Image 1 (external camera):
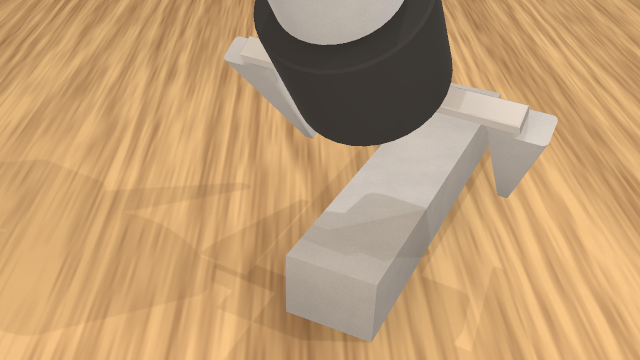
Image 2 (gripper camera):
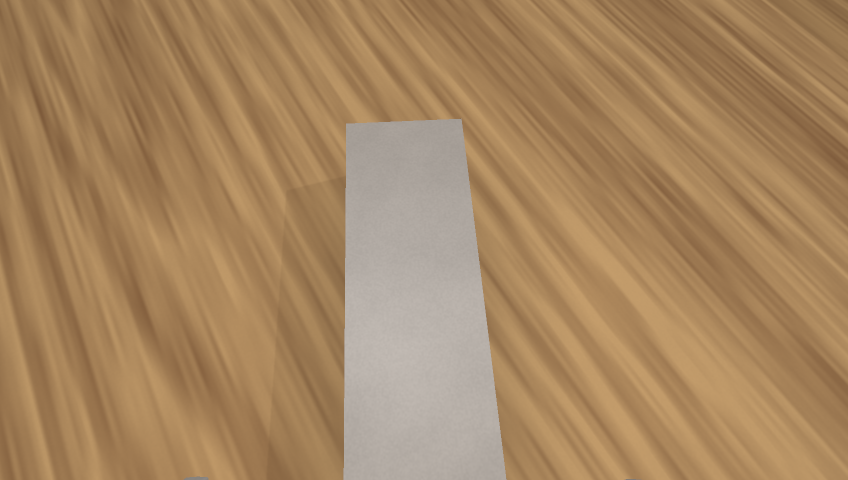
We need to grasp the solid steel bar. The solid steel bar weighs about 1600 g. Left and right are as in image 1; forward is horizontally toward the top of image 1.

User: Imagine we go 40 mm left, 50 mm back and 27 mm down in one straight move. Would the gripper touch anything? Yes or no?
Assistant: No
